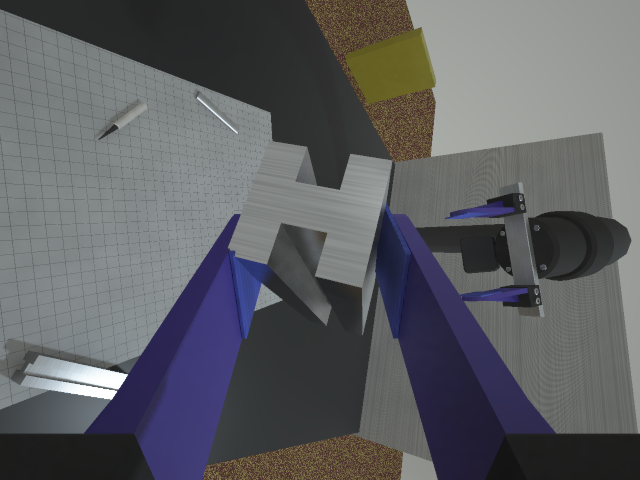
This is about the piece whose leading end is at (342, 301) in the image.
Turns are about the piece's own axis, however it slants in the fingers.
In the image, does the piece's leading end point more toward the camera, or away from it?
away
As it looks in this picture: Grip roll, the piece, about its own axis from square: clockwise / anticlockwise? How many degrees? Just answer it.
clockwise, 16 degrees
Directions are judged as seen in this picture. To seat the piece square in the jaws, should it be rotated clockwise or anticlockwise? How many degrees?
anticlockwise, 16 degrees
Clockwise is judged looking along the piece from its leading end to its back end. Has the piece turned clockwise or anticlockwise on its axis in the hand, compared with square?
anticlockwise
